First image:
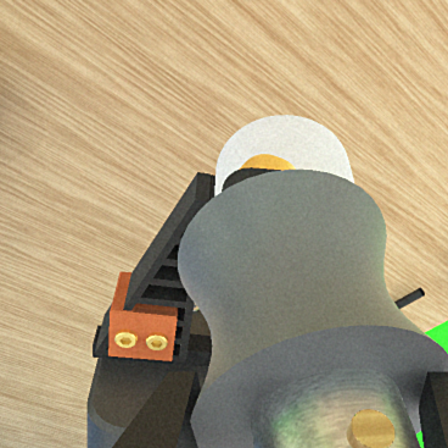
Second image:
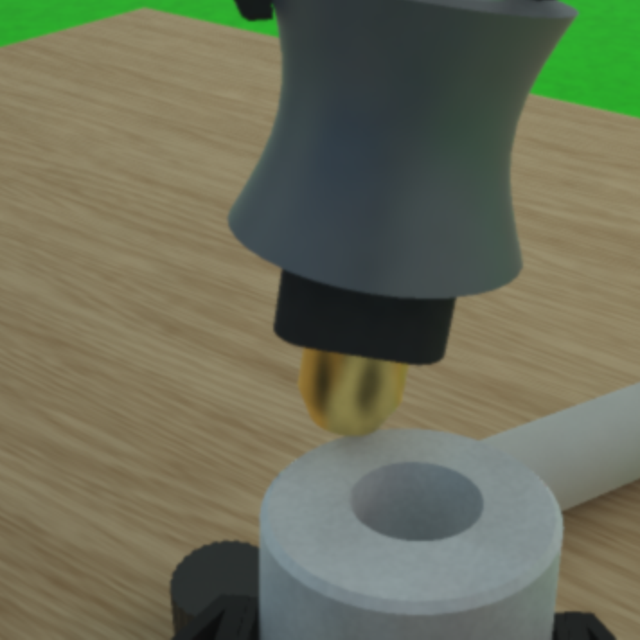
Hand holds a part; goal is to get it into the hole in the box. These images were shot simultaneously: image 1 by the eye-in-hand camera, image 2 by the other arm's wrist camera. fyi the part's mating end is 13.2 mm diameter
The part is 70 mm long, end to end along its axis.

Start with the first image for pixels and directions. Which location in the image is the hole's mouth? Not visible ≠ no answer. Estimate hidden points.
(292, 234)

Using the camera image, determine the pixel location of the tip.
(263, 174)

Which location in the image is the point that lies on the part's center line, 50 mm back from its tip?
(318, 384)

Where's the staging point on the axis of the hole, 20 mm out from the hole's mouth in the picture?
(299, 298)

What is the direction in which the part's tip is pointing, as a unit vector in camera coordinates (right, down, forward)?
[-0.21, -0.71, 0.67]

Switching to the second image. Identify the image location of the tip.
(346, 415)

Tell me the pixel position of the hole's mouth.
(416, 499)

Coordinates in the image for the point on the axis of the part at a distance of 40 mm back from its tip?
(399, 109)

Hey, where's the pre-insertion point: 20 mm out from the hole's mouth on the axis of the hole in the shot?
(425, 336)

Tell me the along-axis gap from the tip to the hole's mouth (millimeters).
1.6 mm

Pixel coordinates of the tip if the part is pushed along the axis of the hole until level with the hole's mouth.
(345, 426)

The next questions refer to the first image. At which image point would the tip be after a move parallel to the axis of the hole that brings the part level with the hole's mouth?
(262, 170)

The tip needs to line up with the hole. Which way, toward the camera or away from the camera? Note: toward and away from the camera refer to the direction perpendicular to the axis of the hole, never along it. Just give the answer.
Away

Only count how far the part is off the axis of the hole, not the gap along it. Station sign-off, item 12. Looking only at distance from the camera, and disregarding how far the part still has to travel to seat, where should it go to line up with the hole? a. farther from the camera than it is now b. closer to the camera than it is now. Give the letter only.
a

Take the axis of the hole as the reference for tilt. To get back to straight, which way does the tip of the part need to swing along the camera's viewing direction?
Away from the camera

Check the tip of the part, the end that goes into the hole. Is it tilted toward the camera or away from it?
Toward the camera

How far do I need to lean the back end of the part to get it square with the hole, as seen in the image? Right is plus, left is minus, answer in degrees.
-7°

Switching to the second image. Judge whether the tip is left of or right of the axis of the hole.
Left
